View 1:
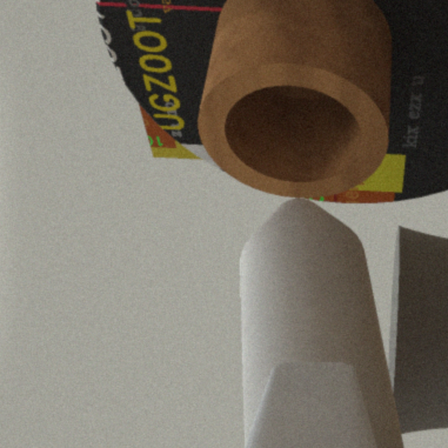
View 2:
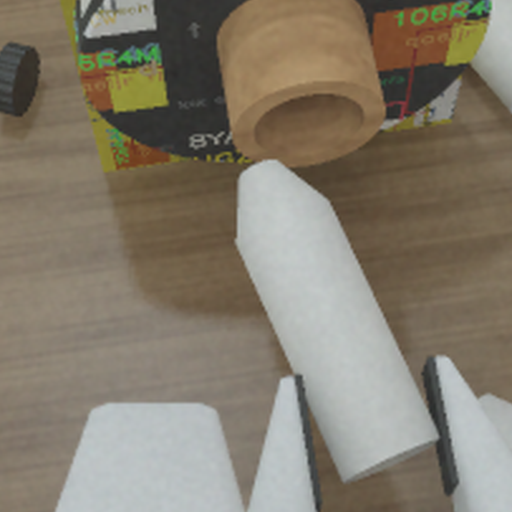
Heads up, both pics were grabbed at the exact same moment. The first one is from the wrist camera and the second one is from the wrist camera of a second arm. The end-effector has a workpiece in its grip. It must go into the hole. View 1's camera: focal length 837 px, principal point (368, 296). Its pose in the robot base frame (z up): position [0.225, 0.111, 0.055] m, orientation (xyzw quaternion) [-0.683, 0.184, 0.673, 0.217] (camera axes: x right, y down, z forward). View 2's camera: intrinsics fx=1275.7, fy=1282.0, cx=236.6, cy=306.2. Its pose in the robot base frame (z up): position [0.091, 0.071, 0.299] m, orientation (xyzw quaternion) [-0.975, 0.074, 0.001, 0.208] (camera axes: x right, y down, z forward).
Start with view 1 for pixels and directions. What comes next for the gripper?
Tilt the workpiece's back end 7.4° left and 16.1° away from the camera, pivoting on its tip. Shift the workpiece 2 mm left and 12 mm toward the camera. Then push it straight in.
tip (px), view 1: (298, 218)
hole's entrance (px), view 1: (293, 137)
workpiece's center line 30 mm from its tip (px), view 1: (311, 337)
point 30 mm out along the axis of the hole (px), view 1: (276, 282)
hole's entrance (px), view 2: (308, 126)
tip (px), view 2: (258, 170)
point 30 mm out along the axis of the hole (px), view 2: (333, 253)
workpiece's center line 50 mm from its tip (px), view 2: (359, 389)
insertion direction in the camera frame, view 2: [-0.14, -0.90, 0.41]
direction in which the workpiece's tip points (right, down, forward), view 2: [-0.40, -0.89, 0.23]
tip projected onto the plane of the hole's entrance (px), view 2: (252, 136)
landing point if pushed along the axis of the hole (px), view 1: (302, 183)
